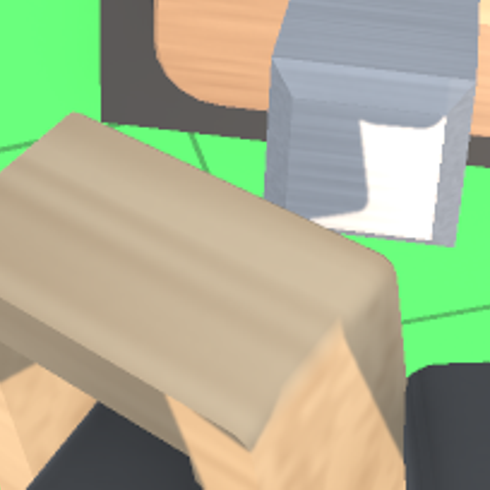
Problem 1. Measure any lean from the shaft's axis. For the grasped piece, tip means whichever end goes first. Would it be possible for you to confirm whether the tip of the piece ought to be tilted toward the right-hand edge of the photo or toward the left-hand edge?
It ought to be tilted toward the left-hand edge.

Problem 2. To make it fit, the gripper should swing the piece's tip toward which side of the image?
Left

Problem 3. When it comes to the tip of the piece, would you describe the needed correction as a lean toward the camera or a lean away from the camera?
Away

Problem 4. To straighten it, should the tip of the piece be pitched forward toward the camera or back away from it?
The tip should be pitched back away from the camera.

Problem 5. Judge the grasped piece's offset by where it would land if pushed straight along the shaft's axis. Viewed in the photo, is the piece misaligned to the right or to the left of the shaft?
Left

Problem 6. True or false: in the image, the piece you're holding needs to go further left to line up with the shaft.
False

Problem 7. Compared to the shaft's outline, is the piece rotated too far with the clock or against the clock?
against

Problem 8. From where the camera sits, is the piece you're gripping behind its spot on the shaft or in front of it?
Behind

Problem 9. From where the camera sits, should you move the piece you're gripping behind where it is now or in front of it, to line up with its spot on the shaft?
In front
